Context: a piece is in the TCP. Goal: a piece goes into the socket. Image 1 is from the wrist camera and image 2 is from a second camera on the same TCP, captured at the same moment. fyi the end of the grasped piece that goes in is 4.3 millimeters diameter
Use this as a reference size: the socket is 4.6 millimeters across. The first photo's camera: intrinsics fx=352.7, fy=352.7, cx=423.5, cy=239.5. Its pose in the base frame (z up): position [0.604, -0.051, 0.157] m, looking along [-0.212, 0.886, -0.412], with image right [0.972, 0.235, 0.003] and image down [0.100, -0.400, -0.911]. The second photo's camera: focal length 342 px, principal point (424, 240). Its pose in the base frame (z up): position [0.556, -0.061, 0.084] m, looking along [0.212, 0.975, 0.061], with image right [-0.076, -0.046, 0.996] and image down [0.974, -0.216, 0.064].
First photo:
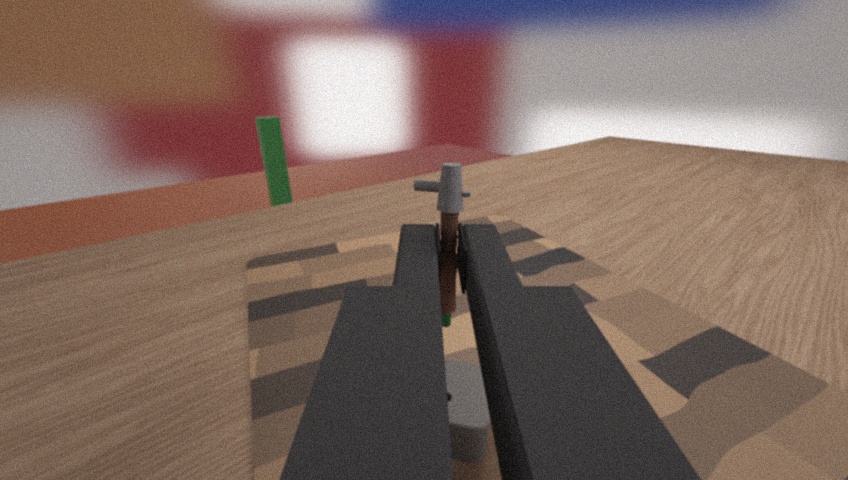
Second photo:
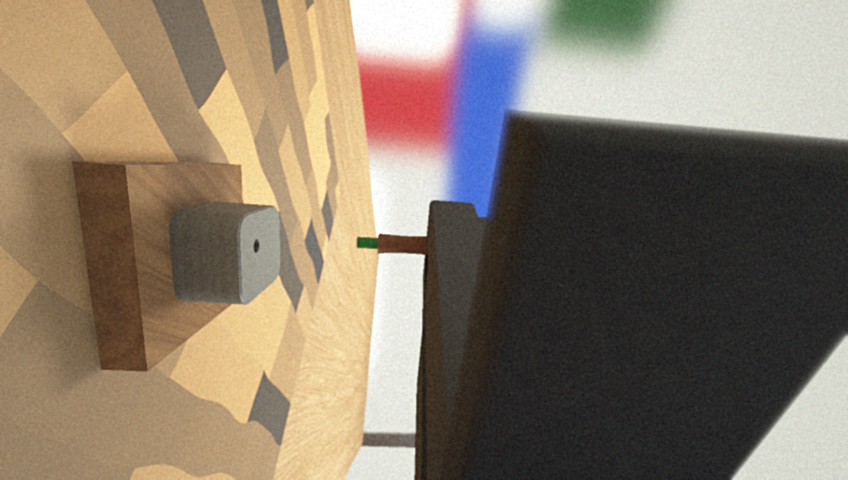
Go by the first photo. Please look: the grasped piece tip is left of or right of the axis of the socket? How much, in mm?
left, 1.4 mm
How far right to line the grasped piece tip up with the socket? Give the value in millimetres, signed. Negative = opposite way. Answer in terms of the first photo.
1.4
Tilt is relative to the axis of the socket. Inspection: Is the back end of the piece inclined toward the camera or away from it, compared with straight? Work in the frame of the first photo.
The back end is inclined 3° away from the camera.
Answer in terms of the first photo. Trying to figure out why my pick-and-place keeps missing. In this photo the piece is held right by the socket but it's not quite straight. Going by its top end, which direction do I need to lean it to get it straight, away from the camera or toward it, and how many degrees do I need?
Toward the camera, 3°
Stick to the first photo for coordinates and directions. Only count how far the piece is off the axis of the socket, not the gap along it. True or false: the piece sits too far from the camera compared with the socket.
True
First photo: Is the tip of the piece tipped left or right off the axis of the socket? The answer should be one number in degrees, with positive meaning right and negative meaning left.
0
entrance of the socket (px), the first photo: (446, 396)
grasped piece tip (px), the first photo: (445, 324)
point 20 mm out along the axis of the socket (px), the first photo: (447, 360)
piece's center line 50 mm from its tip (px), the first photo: (450, 203)
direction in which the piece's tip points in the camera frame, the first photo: [-0.01, 0.93, 0.36]
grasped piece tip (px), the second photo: (356, 242)
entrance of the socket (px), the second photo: (256, 245)
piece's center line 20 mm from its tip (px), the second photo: (411, 244)
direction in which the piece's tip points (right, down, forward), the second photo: [-0.99, -0.05, -0.11]
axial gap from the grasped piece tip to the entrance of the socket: 33.7 mm
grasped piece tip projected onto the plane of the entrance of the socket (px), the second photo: (262, 236)
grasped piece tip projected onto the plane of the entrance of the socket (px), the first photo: (443, 386)
